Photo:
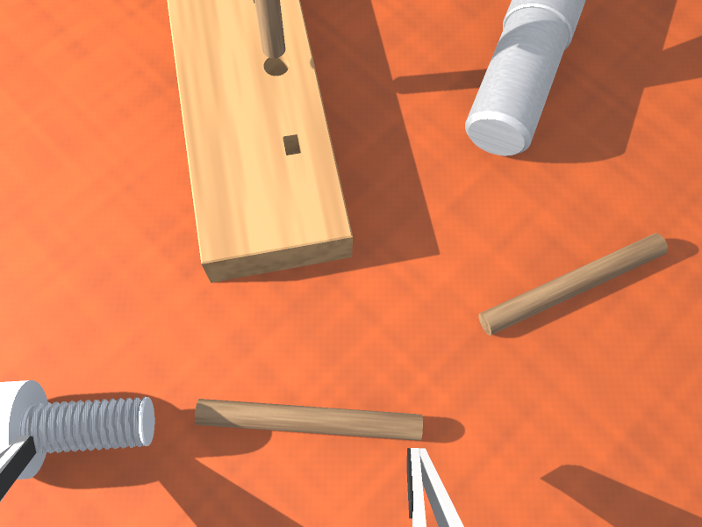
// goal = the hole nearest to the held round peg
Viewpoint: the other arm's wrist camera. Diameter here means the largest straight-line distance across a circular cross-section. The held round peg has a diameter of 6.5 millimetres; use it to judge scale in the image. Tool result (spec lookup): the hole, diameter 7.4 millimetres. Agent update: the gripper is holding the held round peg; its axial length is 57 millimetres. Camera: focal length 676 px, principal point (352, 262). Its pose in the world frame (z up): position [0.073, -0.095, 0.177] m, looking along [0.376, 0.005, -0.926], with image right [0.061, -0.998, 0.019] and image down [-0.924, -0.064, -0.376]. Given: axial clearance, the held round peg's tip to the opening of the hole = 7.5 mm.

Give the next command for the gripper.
It's lined up and straight, so guide it straight in.
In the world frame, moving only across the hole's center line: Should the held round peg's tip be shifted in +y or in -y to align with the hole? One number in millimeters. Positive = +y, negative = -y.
0.0
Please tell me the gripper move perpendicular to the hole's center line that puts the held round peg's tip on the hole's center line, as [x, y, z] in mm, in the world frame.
[0.2, 0.0, 0.0]
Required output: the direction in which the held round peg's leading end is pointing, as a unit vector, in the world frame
[0.00, 0.00, -1.00]
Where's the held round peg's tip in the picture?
(274, 49)
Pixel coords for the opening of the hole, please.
(276, 65)
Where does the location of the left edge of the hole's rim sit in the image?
(263, 67)
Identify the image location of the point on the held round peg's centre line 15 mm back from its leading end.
(268, 10)
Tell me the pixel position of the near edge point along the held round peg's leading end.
(275, 58)
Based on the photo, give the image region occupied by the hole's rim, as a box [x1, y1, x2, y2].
[263, 55, 289, 76]
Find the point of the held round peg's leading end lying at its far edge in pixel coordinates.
(272, 39)
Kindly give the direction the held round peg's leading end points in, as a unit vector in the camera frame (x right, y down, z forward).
[-0.01, 0.37, 0.93]
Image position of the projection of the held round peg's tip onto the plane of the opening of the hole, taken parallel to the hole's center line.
(276, 66)
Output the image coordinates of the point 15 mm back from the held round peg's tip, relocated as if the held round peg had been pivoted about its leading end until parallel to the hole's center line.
(269, 10)
